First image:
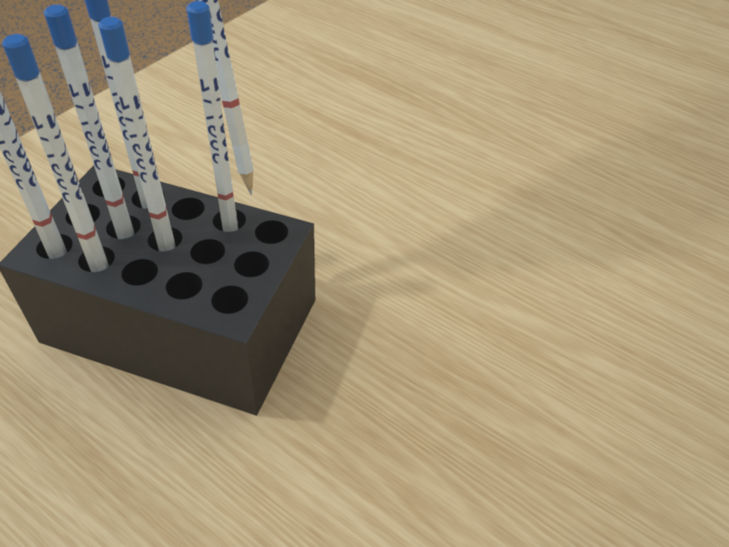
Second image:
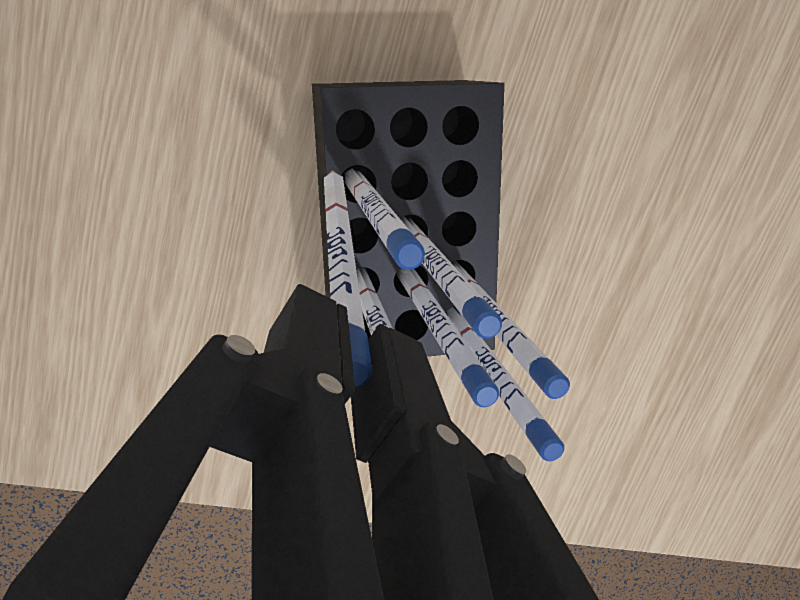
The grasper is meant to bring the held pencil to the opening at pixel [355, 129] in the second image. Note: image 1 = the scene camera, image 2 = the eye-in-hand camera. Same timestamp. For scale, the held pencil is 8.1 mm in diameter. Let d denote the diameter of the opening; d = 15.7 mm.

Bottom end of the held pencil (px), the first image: [251, 194]
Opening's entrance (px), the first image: [271, 231]
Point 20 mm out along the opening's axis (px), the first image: [268, 200]
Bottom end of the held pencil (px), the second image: [332, 171]
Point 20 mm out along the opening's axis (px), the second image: [362, 134]
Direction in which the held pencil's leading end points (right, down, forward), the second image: [-0.12, -0.48, 0.87]
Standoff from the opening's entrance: 9 mm
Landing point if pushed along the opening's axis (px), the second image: [330, 168]
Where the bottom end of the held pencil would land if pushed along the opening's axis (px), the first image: [252, 209]
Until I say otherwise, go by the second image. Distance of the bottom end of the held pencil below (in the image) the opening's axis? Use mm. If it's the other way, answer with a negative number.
+15
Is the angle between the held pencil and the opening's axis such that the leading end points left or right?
Right
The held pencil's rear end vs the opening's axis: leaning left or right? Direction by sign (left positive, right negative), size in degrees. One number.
+3.7
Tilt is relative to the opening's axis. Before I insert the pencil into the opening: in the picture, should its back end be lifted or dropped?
Lifted
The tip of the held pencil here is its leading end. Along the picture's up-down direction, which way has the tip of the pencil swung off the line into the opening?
Upward
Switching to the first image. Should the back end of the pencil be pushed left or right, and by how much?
Right, 5.2°
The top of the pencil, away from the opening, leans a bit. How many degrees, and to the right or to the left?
5.2° to the left
